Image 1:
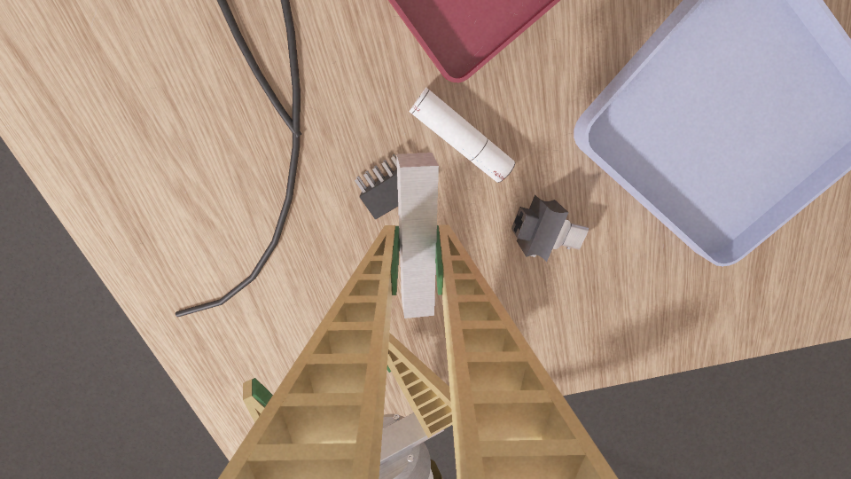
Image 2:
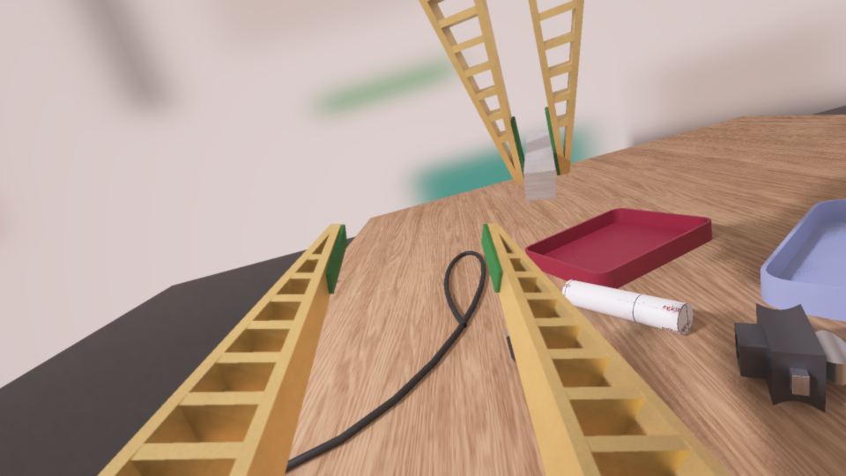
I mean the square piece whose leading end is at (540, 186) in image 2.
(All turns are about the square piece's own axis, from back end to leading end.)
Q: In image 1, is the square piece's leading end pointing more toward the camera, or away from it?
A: away
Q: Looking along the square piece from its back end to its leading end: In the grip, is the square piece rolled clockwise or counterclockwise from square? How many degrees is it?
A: 7° counterclockwise
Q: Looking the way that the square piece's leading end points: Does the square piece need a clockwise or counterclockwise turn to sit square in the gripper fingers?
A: clockwise
